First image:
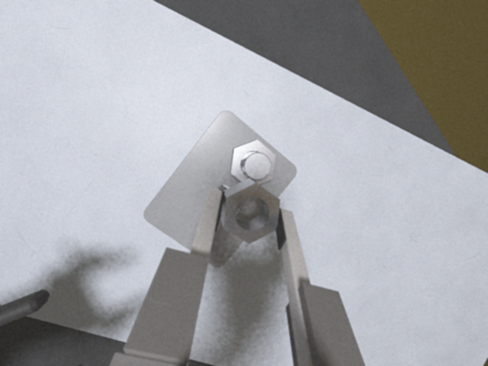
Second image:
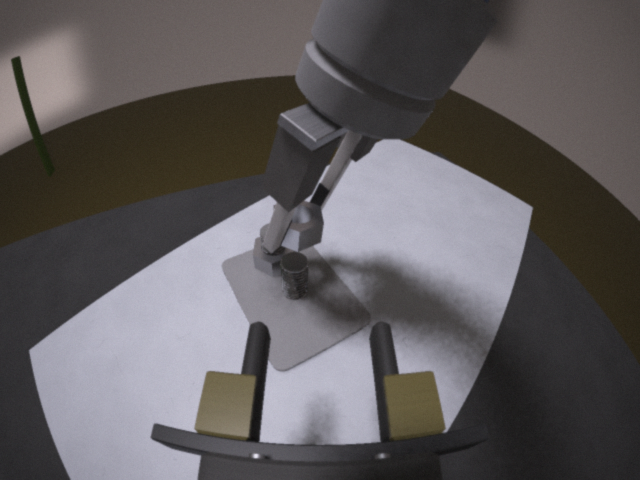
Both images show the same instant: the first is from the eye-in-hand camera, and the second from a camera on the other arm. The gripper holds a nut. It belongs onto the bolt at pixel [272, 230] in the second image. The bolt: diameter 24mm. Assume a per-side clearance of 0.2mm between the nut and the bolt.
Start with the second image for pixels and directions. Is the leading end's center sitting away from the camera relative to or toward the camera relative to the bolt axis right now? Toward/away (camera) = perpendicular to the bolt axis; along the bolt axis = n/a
Toward
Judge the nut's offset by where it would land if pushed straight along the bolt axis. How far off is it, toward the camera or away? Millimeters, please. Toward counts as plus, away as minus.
+23.4 mm
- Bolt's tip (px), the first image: [257, 166]
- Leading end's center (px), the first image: [246, 206]
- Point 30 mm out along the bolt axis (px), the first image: [265, 169]
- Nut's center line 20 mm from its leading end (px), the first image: [252, 214]
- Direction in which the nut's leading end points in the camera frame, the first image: [-0.19, -0.19, 0.96]
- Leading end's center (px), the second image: [296, 233]
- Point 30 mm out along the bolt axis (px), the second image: [270, 204]
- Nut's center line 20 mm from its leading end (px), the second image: [297, 214]
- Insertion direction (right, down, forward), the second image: [-0.06, 0.72, 0.70]
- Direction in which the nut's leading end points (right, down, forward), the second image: [-0.11, 0.74, 0.66]
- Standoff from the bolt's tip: 16.7 mm
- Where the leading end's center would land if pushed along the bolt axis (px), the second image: [296, 247]
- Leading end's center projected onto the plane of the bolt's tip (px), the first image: [243, 201]
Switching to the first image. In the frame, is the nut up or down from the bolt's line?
It's down from the line in the frame.
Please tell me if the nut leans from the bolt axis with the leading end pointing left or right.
Left
